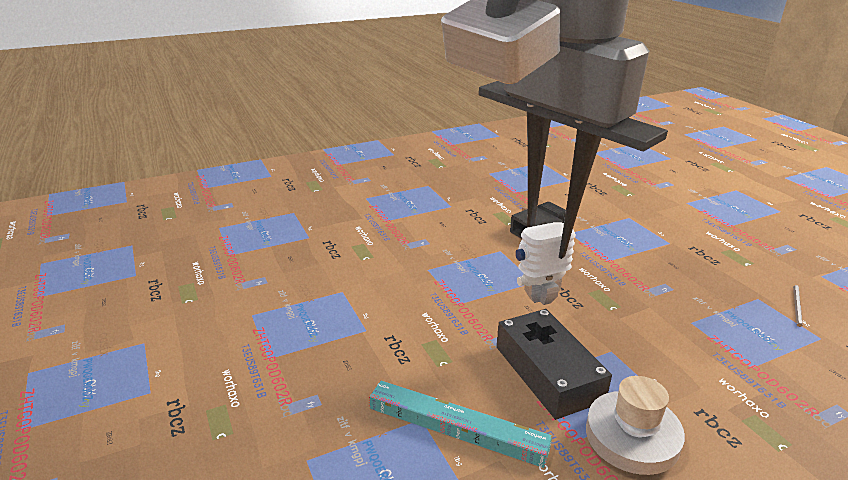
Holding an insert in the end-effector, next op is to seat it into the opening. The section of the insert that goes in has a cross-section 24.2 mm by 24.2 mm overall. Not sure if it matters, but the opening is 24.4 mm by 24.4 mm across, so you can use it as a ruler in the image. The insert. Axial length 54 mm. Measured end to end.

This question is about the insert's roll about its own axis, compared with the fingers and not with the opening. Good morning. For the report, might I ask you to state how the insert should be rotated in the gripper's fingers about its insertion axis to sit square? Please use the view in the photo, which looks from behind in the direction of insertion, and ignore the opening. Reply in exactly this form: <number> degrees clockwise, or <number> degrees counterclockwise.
22.3 degrees counterclockwise
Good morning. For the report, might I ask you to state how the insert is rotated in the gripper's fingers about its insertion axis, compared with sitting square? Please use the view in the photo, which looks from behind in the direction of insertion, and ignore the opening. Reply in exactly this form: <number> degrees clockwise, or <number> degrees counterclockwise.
22.3 degrees clockwise
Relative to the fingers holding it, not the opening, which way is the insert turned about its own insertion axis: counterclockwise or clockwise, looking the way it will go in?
Clockwise
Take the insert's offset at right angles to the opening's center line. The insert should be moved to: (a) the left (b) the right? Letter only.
b
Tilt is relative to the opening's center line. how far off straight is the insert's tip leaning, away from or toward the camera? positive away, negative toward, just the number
-2.6°
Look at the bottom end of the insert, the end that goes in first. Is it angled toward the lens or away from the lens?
toward
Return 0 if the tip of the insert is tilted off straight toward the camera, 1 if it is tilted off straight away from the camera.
0
